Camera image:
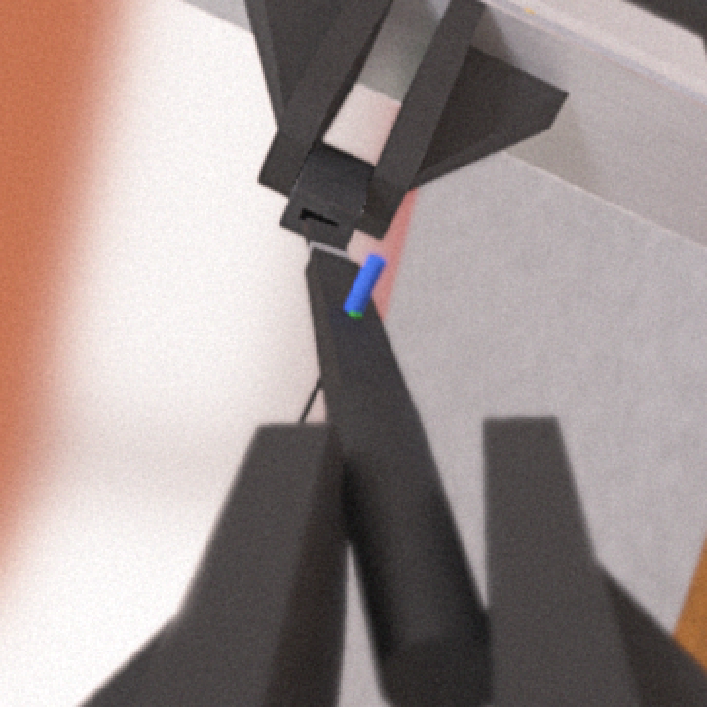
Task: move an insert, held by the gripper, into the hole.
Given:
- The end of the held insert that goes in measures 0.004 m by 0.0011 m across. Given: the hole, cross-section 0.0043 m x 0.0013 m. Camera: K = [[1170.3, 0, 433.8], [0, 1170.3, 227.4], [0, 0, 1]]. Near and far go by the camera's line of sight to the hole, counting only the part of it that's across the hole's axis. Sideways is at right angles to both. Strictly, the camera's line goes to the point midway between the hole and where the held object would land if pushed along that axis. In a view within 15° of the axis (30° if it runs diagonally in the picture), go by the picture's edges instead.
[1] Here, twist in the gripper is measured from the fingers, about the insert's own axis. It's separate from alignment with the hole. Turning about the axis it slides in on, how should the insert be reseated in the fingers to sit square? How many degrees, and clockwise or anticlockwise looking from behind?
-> 27 degrees anticlockwise
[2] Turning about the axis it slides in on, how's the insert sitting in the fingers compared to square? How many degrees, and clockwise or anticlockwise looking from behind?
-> 27 degrees clockwise
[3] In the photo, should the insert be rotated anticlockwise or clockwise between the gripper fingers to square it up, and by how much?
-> It should be rotated 27° anticlockwise between the fingers.
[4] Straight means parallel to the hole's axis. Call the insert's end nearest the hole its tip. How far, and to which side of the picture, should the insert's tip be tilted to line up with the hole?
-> 13° to the right
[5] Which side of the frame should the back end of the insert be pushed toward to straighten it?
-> Left
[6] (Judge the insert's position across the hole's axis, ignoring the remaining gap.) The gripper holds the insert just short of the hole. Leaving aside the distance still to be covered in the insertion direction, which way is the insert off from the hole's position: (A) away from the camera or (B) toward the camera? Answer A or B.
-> B
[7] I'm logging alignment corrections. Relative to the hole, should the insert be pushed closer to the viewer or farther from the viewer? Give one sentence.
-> It should be pushed farther from the viewer.
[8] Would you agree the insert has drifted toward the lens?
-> Yes
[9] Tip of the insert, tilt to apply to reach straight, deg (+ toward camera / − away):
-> -2°
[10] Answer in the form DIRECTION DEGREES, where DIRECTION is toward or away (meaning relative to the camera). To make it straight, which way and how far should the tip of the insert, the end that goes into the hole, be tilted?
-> away 2
